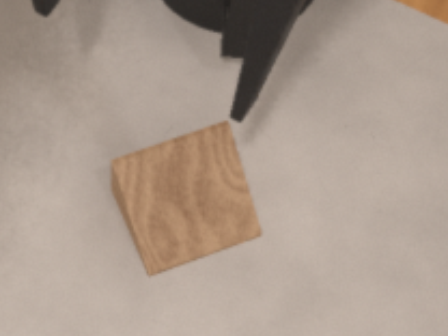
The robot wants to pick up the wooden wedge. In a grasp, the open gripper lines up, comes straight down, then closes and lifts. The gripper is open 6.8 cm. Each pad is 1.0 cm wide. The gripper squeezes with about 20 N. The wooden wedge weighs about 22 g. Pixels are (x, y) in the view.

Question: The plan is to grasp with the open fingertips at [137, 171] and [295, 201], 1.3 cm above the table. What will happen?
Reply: A finger hits the wooden wedge on the way in.
